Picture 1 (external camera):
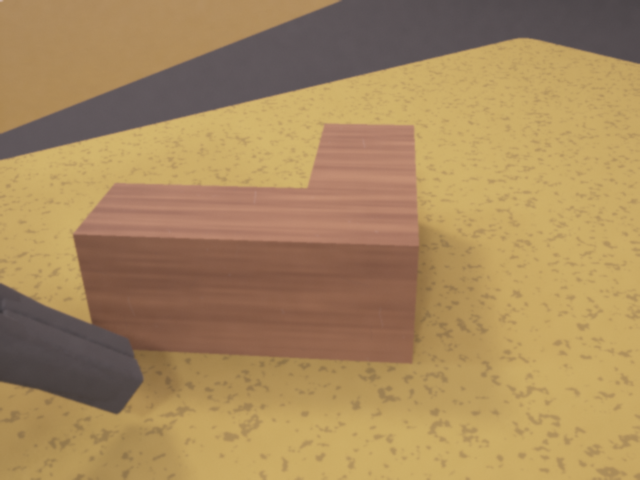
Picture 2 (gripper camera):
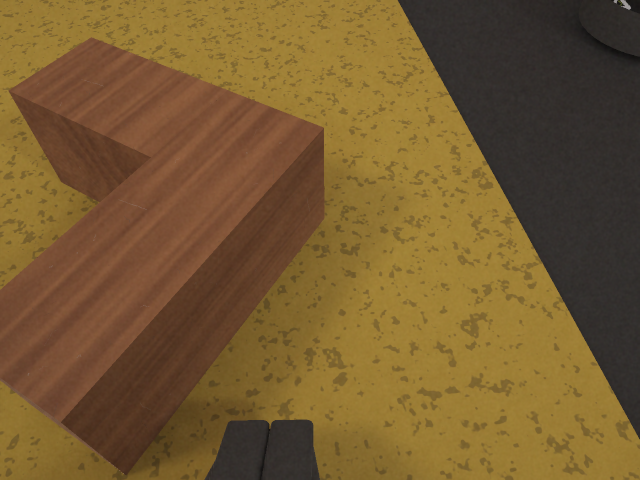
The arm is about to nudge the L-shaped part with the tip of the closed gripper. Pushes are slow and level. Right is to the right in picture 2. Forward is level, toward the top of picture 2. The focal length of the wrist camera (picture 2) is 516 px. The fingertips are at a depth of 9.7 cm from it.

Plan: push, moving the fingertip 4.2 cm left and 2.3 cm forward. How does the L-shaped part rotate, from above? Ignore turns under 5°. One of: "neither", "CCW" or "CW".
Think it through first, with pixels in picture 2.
The push goes from (270, 443) to (84, 335).
In picture 2, it goes mostly left.
The center of mass is at (163, 211). Projected to the push's height, it's at (166, 220).
The push's line passes below the center of mass.
Pushing left, below the center of mass, turns it clockwise.
Answer: CW

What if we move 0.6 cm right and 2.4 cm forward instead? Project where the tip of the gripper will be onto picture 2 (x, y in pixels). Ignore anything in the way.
(305, 329)
